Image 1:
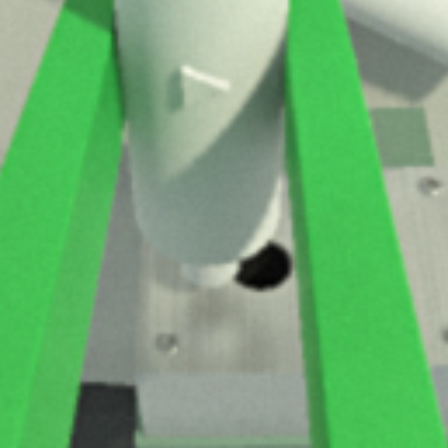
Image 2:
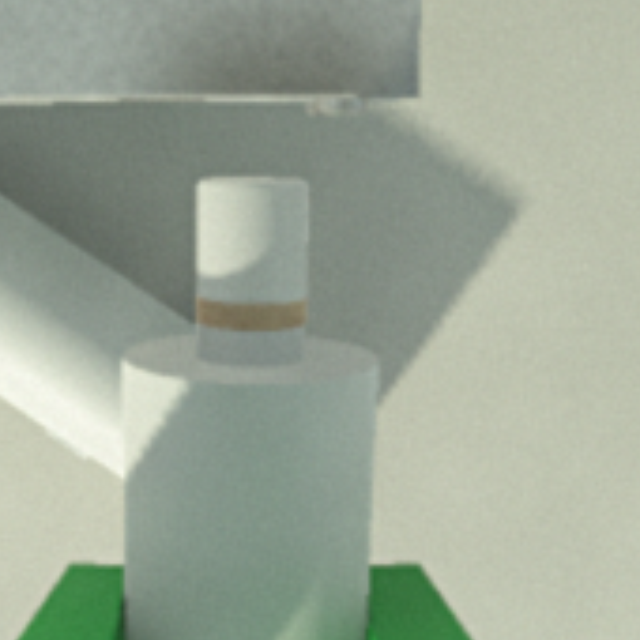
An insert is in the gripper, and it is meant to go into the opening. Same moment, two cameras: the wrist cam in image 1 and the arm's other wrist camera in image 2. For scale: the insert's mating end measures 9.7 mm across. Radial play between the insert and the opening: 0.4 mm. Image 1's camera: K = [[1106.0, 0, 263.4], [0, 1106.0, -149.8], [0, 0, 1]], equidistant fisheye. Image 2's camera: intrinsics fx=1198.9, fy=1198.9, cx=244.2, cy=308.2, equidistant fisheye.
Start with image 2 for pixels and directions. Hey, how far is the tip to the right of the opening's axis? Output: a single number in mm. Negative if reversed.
8

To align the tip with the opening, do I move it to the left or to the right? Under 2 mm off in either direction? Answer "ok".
left

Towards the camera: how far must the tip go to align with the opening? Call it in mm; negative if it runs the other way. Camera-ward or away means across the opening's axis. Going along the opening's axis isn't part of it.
-6

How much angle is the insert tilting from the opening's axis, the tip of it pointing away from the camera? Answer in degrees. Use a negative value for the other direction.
0
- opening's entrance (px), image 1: x=260, y=264
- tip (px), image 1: x=209, y=265
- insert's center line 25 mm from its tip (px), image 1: x=206, y=171
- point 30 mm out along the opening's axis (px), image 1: x=261, y=154
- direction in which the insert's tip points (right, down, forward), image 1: [-0.02, 0.84, 0.54]
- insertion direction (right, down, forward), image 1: [-0.01, 0.84, 0.54]
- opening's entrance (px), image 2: x=159, y=99
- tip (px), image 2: x=253, y=180
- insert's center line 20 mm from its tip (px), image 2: x=249, y=403
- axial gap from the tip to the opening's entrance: 7 mm
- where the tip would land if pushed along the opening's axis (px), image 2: x=254, y=98
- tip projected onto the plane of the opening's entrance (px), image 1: x=210, y=288
